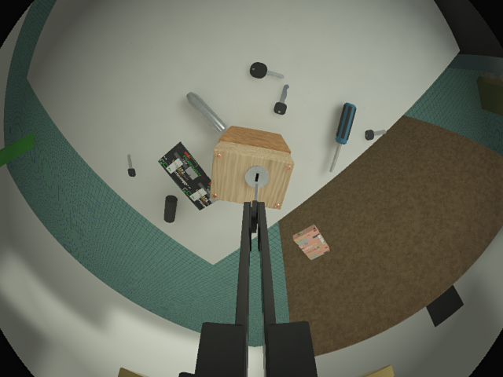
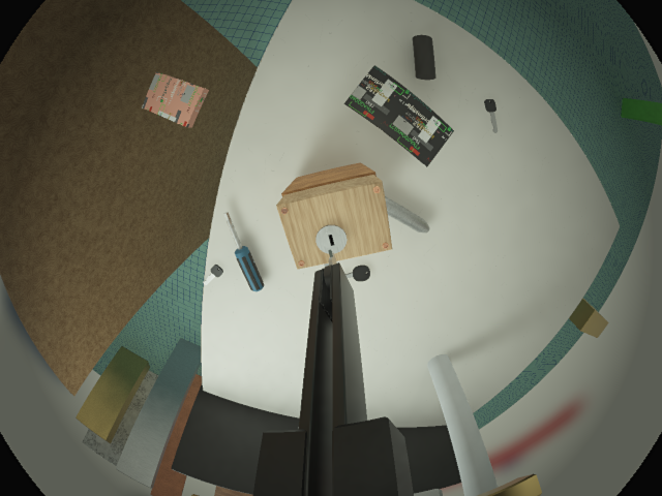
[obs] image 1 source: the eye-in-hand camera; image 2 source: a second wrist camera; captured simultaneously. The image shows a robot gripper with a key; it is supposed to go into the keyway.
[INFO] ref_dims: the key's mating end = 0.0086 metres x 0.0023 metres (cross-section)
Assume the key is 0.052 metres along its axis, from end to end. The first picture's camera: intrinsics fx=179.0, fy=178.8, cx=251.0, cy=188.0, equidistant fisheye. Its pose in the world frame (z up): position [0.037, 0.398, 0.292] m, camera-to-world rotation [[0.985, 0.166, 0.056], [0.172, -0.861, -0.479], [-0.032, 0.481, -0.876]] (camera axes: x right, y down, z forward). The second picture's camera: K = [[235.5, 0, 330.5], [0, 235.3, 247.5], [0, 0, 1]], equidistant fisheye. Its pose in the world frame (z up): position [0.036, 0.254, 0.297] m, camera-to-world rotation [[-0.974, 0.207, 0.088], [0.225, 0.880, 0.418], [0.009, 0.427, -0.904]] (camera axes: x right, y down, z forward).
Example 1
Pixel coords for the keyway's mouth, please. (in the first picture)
(257, 177)
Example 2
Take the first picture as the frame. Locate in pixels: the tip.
(257, 186)
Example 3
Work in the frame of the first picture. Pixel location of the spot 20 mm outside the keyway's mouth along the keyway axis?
(256, 187)
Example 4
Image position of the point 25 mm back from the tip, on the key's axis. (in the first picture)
(255, 202)
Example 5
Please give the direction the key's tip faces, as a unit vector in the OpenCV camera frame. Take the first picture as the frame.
[0.07, -0.51, 0.86]
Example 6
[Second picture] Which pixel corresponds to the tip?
(332, 253)
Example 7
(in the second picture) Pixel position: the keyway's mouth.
(331, 240)
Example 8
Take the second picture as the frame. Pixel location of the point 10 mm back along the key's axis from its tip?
(332, 259)
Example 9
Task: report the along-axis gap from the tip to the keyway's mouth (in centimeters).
2.0
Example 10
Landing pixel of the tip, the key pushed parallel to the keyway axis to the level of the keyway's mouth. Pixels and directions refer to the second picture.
(331, 241)
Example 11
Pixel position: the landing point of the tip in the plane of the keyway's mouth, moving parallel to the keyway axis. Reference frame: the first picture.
(257, 176)
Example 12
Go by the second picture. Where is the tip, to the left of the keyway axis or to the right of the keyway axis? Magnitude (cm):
0.0 cm
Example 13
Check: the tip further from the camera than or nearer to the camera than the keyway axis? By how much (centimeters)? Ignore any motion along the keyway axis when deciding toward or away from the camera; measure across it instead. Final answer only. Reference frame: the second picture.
0.1 cm further
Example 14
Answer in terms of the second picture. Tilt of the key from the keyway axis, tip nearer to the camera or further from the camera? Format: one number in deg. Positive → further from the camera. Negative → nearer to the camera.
3
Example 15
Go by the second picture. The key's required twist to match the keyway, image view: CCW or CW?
CW
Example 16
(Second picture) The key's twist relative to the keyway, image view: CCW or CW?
CCW
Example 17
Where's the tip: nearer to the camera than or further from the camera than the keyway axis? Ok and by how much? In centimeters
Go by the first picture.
0.1 cm nearer
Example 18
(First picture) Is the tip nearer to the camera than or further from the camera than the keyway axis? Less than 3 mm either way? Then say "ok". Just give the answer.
ok
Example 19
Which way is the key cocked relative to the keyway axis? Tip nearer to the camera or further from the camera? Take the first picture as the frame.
Nearer
